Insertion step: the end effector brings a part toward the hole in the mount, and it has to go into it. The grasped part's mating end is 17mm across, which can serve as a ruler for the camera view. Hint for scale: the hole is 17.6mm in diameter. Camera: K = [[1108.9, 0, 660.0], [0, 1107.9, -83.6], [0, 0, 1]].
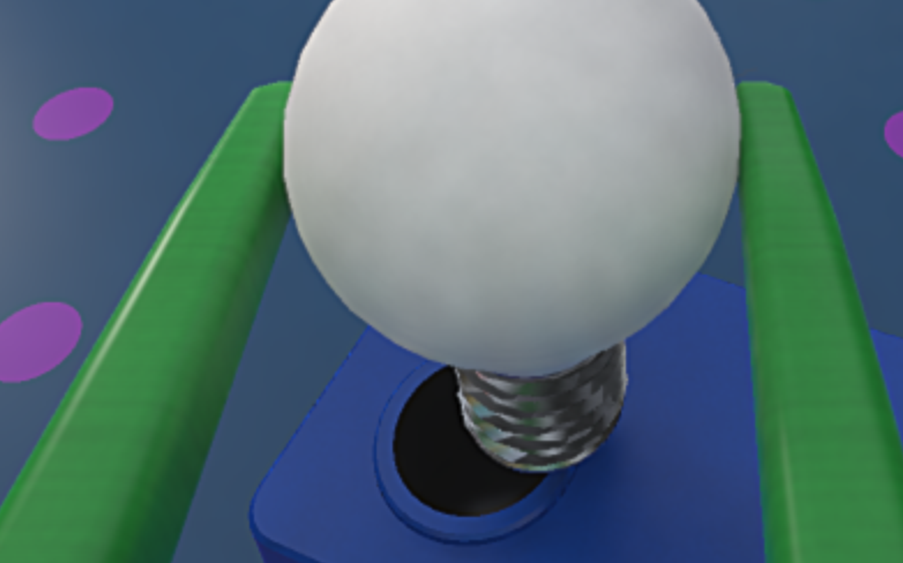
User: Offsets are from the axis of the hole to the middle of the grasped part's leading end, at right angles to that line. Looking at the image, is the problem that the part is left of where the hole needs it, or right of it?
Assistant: It's right of it.
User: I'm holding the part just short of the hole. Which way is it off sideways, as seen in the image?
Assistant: Right.
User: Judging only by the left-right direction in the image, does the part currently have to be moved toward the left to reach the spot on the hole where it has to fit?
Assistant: Yes
